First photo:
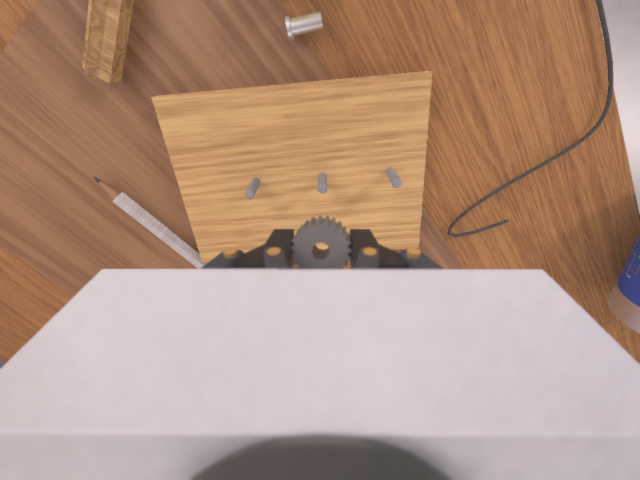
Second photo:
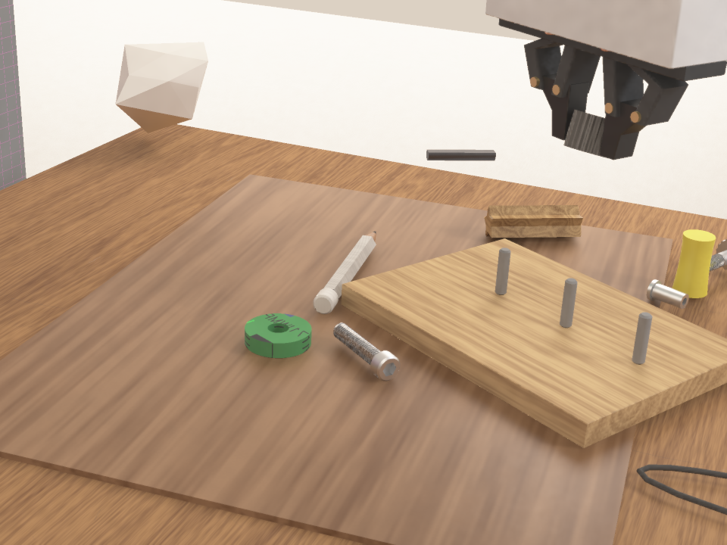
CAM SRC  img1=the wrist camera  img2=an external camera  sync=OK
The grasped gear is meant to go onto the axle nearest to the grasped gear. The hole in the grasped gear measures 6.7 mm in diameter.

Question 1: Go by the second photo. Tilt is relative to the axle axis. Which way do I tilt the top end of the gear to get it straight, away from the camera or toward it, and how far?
Toward the camera, 15 degrees
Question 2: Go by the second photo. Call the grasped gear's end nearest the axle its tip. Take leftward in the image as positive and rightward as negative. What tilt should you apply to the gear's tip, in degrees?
-10°
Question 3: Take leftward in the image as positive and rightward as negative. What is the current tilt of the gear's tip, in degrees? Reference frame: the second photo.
10°
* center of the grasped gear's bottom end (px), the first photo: (322, 241)
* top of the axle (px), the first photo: (322, 189)
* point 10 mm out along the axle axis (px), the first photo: (322, 195)
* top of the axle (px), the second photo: (571, 279)
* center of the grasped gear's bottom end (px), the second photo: (588, 152)
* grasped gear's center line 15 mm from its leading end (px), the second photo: (598, 119)
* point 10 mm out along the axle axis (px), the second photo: (574, 260)
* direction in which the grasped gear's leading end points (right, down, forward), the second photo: [-0.26, 0.95, 0.18]
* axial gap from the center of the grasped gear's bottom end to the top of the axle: 62.6 mm
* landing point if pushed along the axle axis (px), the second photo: (571, 279)
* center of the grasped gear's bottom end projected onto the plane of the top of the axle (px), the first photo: (322, 189)
